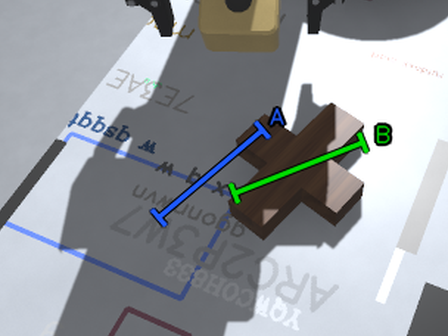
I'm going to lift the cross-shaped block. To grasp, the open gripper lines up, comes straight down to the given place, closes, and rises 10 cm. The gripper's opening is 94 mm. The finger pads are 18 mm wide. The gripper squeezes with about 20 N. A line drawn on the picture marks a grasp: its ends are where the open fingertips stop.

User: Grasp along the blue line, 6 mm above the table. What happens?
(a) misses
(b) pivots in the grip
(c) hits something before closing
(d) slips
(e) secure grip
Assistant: c
